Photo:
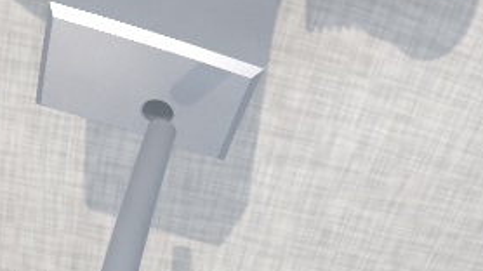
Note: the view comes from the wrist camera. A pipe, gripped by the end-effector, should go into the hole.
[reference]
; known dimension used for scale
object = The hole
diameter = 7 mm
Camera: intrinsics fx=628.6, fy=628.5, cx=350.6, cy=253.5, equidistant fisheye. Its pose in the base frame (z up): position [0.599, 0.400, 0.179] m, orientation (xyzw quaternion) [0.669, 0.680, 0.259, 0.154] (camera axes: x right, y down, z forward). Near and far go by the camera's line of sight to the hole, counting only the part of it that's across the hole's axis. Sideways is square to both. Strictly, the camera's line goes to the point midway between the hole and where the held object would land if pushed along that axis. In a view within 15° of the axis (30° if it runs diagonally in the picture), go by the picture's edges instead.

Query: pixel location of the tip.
(161, 130)
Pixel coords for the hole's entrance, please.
(157, 113)
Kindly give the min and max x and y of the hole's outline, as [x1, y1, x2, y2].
[142, 100, 172, 125]
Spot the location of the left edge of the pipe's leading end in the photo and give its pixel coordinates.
(147, 126)
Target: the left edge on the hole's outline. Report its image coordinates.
(142, 108)
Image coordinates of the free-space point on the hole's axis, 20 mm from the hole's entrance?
(135, 176)
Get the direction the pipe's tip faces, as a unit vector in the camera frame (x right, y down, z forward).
[0.00, -0.78, 0.63]
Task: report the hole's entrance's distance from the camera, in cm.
14.2 cm
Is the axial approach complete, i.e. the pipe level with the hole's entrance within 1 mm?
no
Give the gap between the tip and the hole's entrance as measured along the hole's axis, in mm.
8
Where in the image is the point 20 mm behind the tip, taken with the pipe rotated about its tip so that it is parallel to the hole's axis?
(140, 200)
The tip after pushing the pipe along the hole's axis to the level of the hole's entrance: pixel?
(169, 107)
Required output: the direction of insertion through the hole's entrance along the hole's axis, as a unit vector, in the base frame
[-0.30, 0.11, -0.95]
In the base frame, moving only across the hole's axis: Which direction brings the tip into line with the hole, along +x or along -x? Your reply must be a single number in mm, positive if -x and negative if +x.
-2
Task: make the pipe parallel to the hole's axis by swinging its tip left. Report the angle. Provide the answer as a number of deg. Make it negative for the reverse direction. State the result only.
0
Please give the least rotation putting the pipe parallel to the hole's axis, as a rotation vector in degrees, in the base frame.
[0, 0, 0]
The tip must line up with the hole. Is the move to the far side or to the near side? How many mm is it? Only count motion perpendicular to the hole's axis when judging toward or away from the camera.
3 mm to the far side
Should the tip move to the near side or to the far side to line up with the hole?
far side
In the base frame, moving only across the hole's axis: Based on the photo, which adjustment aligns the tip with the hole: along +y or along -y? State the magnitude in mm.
3 mm -y
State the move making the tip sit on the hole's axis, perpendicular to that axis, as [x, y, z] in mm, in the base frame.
[1.7, -3.0, -0.9]
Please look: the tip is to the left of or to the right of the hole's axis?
right
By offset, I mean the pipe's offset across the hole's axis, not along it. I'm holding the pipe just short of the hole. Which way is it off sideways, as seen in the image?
Right.
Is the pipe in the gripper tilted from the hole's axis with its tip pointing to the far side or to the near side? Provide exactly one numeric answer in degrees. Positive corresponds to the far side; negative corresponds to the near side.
0
